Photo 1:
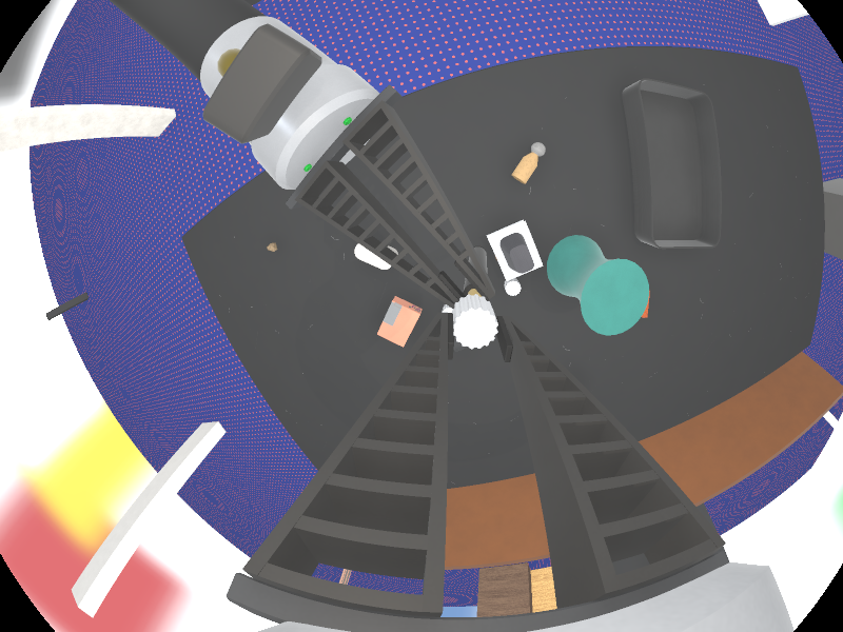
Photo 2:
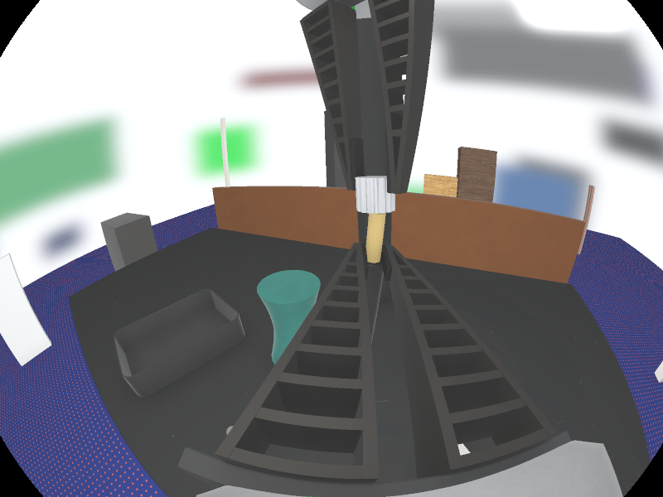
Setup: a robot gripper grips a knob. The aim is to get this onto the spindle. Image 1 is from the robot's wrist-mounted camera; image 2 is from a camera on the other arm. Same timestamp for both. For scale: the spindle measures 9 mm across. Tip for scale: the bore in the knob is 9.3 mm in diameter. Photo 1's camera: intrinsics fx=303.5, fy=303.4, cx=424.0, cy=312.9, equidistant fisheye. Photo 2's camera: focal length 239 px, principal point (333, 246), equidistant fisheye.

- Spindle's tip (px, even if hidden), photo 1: (473, 316)
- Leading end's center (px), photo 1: (472, 313)
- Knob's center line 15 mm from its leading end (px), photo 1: (475, 327)
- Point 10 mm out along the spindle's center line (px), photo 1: (472, 325)
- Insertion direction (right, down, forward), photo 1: [0.18, -0.42, 0.89]
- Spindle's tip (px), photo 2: (377, 211)
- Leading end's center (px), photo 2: (376, 209)
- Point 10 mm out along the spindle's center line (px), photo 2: (379, 193)
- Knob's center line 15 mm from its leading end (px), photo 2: (375, 180)
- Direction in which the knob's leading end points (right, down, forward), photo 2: [0.06, 0.94, 0.33]
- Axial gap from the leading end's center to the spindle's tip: 1.7 mm
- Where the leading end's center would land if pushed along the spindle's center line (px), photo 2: (375, 212)
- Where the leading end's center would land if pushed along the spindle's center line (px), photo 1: (472, 311)

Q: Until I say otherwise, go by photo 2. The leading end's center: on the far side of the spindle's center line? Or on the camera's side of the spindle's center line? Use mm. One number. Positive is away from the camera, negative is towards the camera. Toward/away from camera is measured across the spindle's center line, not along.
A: -2.2

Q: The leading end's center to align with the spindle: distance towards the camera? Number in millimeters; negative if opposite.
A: -2.2

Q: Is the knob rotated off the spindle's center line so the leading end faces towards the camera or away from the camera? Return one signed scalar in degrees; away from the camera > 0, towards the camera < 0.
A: -3

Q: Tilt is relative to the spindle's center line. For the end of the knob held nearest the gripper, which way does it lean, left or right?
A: left

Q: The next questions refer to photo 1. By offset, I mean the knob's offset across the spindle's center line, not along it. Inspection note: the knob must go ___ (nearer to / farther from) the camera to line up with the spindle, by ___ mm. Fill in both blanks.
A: Farther from, 2.3 mm

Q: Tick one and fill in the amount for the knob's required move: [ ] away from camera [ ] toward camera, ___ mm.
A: Away from camera, 2.3 mm
